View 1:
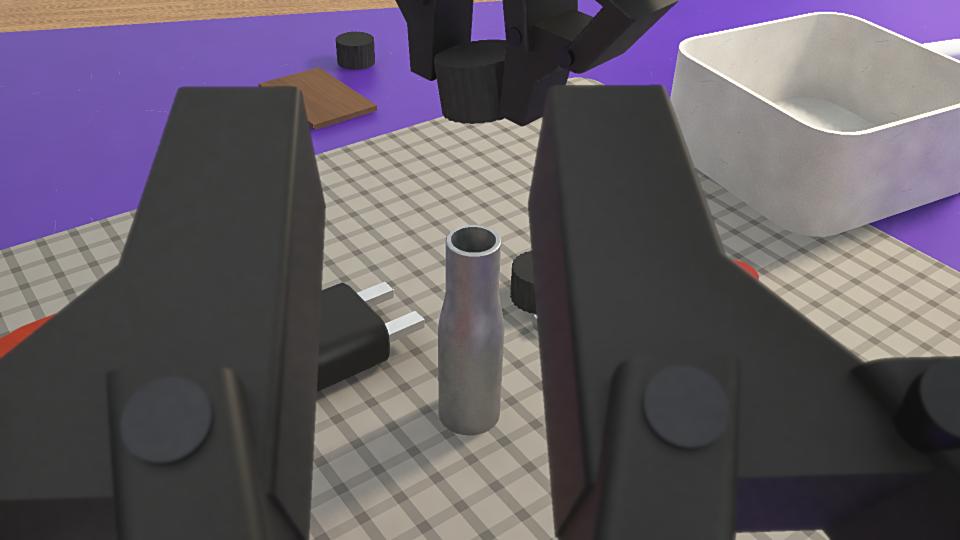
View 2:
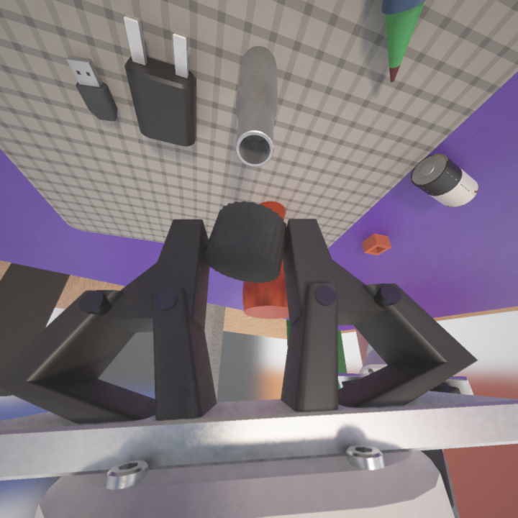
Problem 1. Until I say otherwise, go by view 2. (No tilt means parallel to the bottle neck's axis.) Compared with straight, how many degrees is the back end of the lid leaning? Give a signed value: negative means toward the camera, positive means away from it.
+1.7°
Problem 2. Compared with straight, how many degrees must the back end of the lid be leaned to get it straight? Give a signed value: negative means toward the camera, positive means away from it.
-1.7°
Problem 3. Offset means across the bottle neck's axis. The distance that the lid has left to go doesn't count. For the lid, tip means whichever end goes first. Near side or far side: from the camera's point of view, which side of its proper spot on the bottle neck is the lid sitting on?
Near side
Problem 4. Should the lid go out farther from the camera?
Yes
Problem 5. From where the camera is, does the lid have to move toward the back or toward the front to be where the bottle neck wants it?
back
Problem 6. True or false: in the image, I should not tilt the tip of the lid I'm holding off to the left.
False
